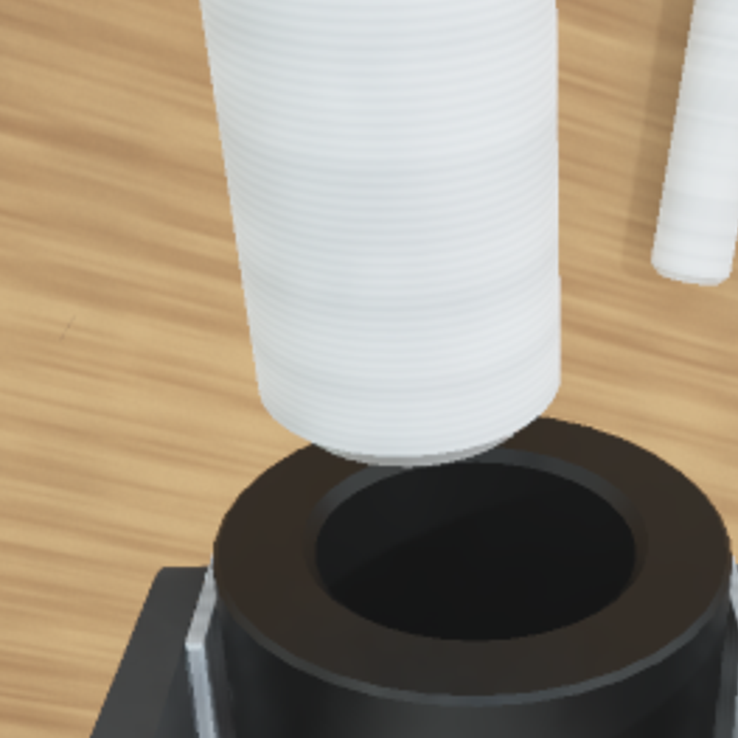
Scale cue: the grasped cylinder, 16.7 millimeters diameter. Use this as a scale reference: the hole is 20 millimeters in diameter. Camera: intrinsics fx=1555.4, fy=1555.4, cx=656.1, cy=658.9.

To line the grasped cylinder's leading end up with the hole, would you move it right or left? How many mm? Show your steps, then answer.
Tip at (413, 403), hole at (477, 535)
Gap along the axis ≈ 10.5 mm
Pushed straight in, it lands at (419, 555)
Its miss has a component of 58.3 px left
Scale that way ≈ 16.31 px/mm
Offset = 58.3 / 16.31 = 3.6 mm
=> 3.6 mm right

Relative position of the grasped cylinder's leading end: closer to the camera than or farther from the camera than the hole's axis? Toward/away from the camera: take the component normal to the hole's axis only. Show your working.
Tip at (413, 403), hole at (477, 535)
Gap along the axis ≈ 10.5 mm
Pushed straight in, it lands at (419, 555)
Its miss has a component of 19.3 px closer to the camera
Scale that way ≈ 9.15 px/mm
Offset = 19.3 / 9.15 = 2.1 mm
=> closer

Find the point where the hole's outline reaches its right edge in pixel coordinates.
(635, 533)

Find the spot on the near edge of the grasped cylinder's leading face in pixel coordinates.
(413, 466)

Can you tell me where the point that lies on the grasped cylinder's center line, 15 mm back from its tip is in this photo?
(392, 145)

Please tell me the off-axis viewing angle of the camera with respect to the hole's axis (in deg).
56
